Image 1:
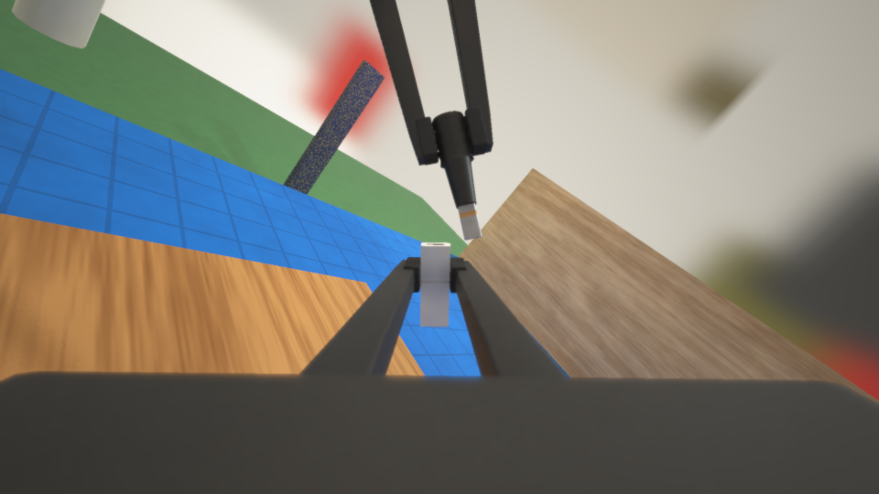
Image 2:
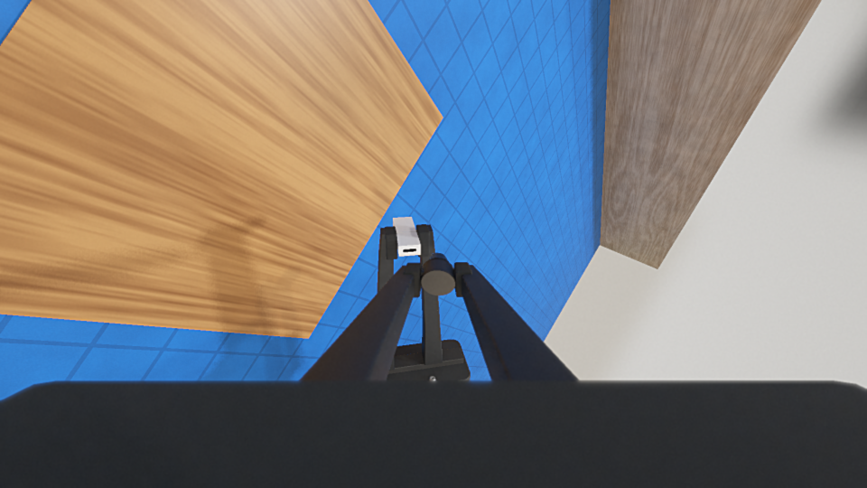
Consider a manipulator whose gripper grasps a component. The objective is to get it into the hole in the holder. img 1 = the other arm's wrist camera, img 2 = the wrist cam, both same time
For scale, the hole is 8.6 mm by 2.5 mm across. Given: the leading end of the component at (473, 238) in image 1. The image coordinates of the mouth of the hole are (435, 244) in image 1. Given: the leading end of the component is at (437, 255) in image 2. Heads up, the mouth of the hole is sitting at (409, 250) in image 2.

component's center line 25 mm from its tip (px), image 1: (462, 186)
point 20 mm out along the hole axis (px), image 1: (436, 201)
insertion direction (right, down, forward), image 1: [-0.02, 0.98, 0.20]
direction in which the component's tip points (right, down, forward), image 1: [0.19, 0.97, -0.16]
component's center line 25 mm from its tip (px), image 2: (438, 264)
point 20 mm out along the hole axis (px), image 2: (414, 268)
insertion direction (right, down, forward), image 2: [-0.20, -0.51, 0.84]
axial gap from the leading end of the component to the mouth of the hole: 4 mm
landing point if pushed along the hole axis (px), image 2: (436, 252)
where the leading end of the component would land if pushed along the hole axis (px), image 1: (473, 246)

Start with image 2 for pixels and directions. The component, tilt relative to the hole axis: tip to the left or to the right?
right

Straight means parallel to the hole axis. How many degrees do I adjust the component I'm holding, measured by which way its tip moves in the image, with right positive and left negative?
-6°

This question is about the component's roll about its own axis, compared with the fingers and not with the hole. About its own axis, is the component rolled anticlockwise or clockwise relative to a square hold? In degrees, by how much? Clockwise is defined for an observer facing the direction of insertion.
8° clockwise

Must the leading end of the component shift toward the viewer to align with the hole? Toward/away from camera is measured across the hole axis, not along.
yes

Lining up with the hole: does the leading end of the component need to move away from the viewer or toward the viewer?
toward

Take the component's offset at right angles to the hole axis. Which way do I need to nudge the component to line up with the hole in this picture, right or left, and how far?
Left, 16 mm

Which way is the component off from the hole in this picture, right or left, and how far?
Right, 16 mm

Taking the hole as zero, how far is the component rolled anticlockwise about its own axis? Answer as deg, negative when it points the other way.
-7

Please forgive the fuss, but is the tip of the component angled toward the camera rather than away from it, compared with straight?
No

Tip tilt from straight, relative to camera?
24° away from the camera.

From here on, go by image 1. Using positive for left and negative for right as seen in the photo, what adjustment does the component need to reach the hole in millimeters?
+17 mm
